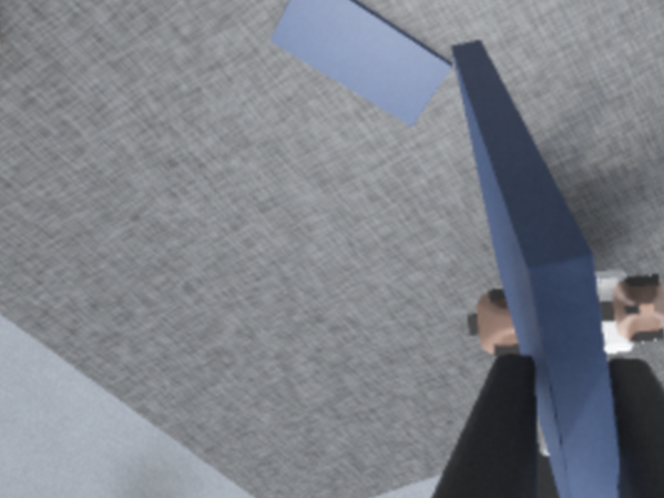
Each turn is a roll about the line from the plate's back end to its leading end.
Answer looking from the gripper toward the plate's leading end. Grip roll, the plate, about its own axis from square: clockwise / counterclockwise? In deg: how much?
11.7° counterclockwise
